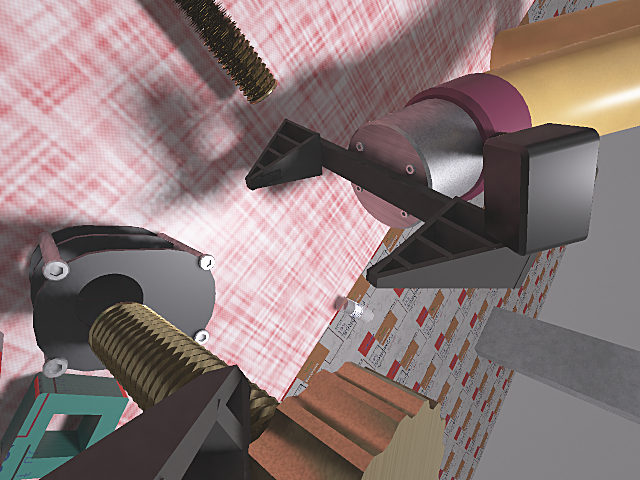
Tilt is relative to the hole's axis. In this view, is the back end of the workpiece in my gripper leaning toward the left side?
No

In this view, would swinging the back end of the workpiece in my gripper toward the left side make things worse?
No

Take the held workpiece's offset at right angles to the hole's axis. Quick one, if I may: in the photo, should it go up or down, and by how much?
Up, 5.5 mm
